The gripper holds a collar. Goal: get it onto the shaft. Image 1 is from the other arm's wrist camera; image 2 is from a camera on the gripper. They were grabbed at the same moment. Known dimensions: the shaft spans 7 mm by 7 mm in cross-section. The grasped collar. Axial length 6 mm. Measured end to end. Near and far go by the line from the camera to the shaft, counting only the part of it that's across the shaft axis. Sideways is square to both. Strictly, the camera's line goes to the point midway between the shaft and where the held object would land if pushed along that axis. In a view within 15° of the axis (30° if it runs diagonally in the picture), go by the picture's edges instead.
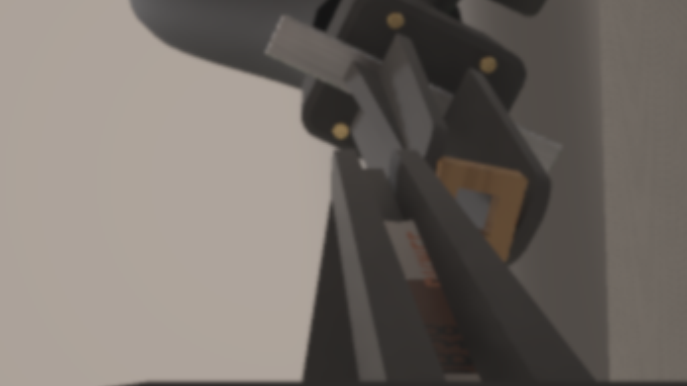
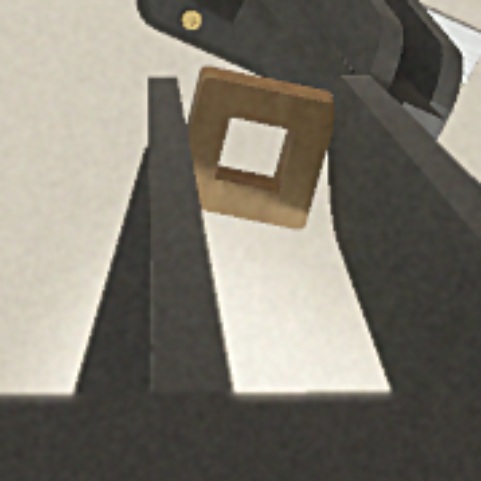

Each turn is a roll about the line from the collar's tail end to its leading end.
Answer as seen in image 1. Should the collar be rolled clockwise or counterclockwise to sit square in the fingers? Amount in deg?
clockwise, 13°
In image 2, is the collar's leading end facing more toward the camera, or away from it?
away
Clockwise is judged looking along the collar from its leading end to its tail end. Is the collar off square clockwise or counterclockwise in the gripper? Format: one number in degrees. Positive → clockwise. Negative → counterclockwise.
-13
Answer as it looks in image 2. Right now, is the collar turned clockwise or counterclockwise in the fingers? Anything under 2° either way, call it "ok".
clockwise
